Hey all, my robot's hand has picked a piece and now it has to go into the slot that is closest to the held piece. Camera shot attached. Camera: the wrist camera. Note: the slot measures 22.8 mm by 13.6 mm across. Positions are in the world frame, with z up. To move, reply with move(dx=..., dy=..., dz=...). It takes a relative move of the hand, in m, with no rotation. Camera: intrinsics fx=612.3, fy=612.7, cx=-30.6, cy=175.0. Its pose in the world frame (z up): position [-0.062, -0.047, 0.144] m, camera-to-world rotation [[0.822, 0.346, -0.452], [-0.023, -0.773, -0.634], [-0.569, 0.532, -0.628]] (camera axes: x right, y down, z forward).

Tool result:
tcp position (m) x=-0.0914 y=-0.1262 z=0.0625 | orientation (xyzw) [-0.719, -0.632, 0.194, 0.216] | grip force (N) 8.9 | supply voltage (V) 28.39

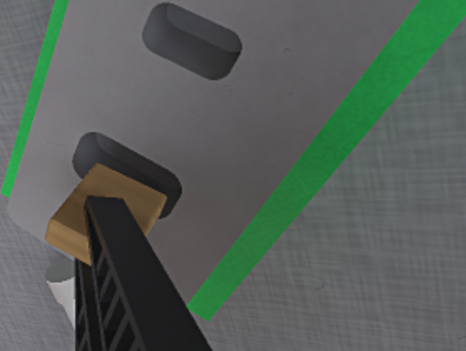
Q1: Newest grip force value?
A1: 8.9 N

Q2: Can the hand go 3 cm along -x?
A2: move(dx=-0.0300, dy=0.0000, dz=0.0000)

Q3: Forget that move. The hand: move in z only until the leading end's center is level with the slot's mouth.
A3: move(dx=0.0000, dy=0.0000, dz=-0.0029)
